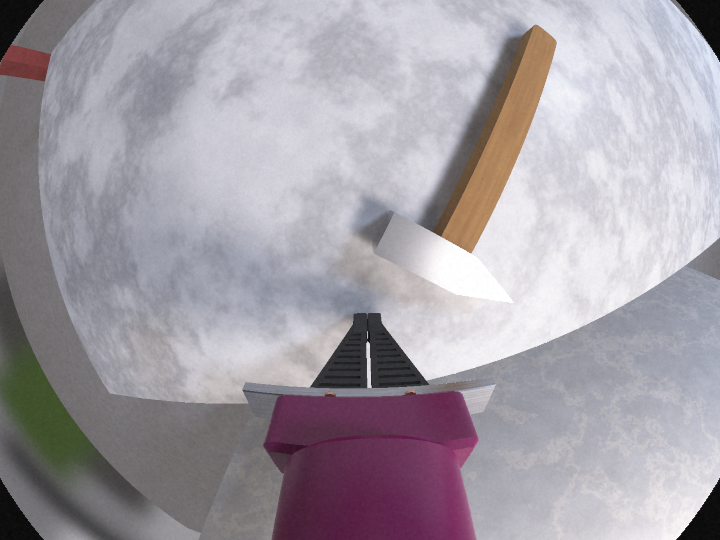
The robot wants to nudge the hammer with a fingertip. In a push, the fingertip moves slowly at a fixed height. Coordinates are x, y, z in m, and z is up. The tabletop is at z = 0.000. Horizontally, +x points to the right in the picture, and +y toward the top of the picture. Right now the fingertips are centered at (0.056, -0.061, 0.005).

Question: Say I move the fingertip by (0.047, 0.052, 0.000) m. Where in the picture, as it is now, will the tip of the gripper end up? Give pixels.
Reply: (440, 244)

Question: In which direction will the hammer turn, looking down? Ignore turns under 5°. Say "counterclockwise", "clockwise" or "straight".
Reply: straight

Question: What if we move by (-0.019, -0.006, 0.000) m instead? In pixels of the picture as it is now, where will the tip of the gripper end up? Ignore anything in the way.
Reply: (339, 326)

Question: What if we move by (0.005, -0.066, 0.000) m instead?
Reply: (372, 390)

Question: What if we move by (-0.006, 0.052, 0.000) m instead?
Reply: (358, 243)

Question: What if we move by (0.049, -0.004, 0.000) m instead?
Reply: (436, 322)
